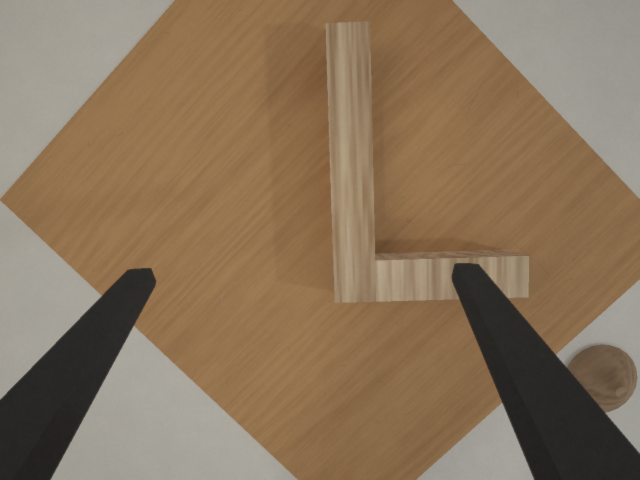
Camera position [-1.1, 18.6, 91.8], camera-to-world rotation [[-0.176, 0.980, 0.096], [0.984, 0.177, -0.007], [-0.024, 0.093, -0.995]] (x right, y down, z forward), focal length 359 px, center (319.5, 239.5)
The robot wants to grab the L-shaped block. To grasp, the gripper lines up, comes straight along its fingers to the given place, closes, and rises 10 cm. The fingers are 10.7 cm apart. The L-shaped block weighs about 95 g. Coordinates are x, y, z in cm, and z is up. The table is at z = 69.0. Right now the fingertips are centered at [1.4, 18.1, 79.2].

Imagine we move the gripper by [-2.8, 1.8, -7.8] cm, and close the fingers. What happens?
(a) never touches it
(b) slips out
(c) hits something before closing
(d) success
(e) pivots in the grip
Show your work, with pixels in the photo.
Open fingertips: [258, 206] and [447, 202]
Their height above the table: 2.4 cm
Way in: clear.
The fingers overlap it by 0.8 cm from their tips.
Width at the pads: 2.3 cm
Once gripped, the pads press on it head-on.
Weight: about 95 g
Center of mass: [384, 207]
The pads can hold that.
Answer: d

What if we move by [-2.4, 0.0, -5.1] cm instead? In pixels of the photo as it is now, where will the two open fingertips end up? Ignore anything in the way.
[210, 209] and [426, 204]

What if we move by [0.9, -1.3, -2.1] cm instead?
[145, 281] and [400, 277]

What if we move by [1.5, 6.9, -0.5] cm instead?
[334, 344] and [624, 341]

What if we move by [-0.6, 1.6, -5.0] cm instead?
[236, 249] and [453, 245]

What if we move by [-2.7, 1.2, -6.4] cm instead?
[242, 206] and [445, 202]

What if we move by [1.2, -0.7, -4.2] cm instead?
[178, 279] and [401, 276]

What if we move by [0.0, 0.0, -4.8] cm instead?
[200, 256] and [418, 252]

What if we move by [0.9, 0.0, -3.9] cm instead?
[191, 277] and [419, 274]
